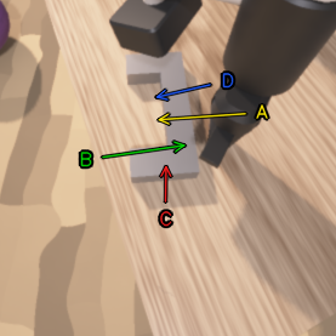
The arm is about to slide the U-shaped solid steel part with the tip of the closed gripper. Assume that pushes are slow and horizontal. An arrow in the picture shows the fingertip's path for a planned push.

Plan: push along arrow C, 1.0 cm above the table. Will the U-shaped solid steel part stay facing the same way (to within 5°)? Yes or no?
Yes
